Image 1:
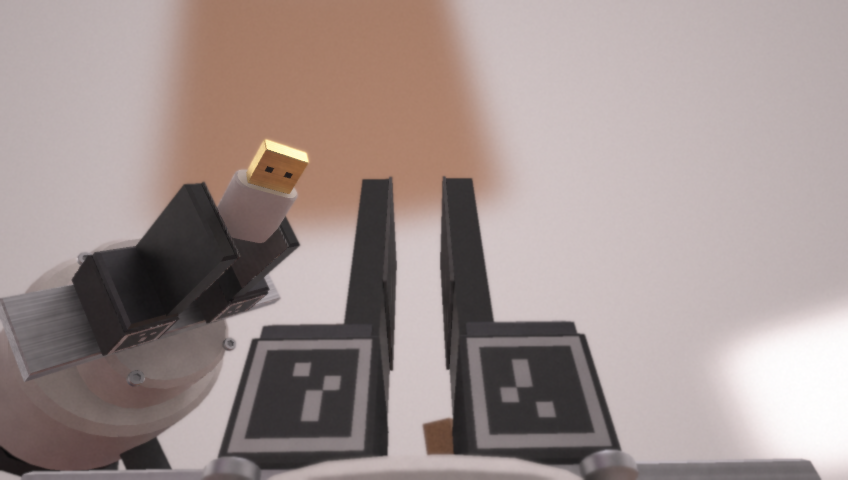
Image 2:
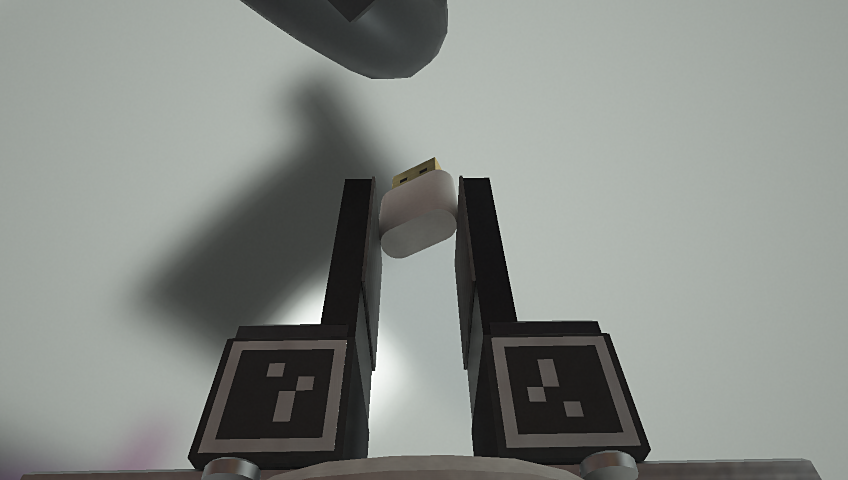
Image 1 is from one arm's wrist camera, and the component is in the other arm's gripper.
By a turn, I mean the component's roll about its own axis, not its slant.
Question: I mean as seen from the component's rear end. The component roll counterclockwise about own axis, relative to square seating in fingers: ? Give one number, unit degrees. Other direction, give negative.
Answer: +27
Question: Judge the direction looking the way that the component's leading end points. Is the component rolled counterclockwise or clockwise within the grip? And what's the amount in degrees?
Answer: Counterclockwise, 27 deg
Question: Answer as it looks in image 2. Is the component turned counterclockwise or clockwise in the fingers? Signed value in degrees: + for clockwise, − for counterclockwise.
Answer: -27
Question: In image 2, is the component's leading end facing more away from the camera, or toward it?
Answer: Away
